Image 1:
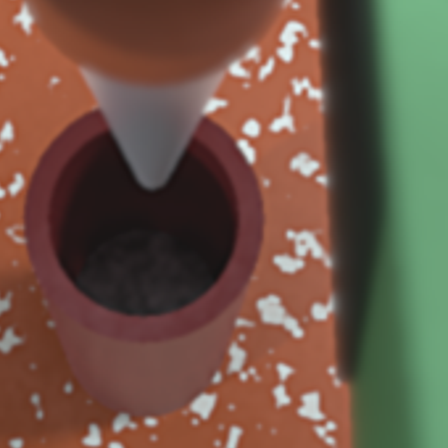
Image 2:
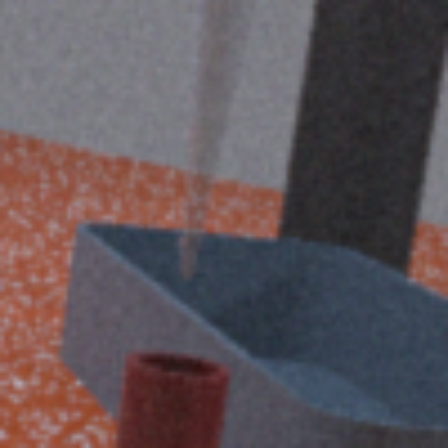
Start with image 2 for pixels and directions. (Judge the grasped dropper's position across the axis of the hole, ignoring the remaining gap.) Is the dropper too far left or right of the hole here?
left
